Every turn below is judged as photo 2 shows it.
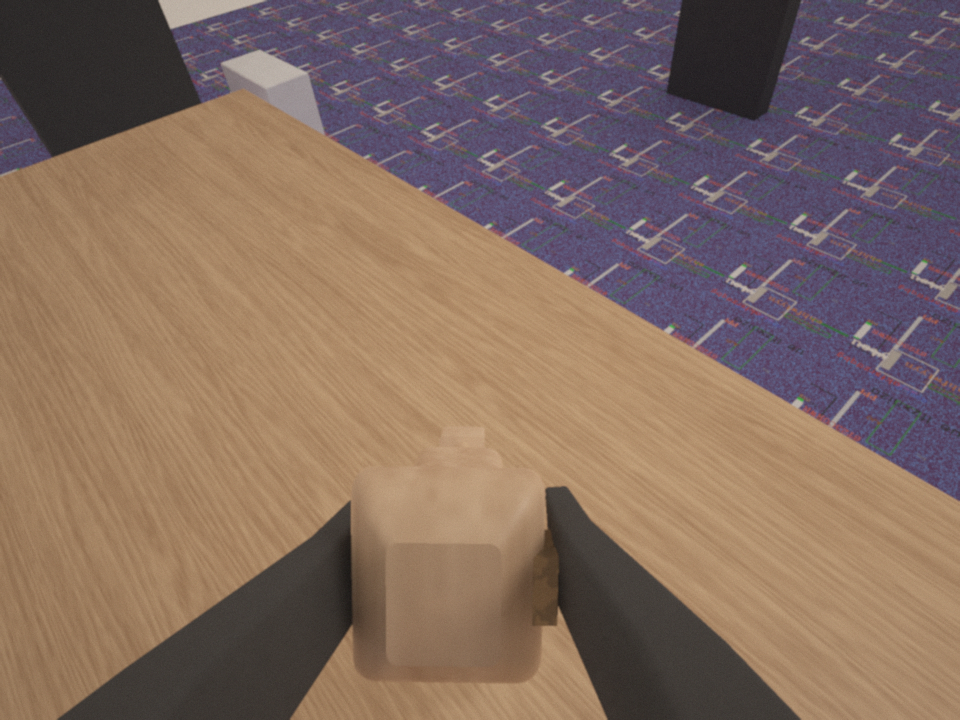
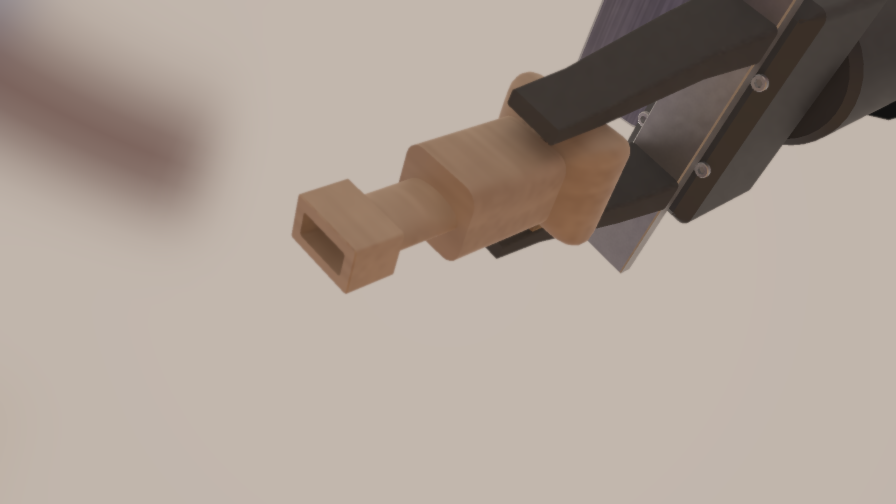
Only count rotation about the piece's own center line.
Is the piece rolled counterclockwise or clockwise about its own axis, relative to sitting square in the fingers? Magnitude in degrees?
Counterclockwise, 5.2°
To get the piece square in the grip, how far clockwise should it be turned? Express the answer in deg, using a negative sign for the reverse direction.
+5.2
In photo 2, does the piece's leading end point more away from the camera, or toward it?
Toward
